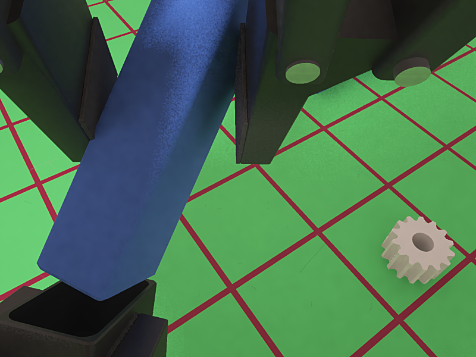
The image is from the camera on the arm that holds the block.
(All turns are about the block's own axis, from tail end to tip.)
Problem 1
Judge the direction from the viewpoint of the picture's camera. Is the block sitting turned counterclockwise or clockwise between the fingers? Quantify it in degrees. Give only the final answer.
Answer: 15 deg clockwise

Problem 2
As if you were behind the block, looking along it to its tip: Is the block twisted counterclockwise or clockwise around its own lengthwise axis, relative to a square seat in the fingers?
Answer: Clockwise

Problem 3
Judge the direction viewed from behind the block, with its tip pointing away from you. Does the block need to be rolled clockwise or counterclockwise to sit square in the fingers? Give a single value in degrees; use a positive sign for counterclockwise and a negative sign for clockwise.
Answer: 15

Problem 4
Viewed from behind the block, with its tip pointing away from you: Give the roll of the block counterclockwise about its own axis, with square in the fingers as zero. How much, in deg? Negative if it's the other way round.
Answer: -15
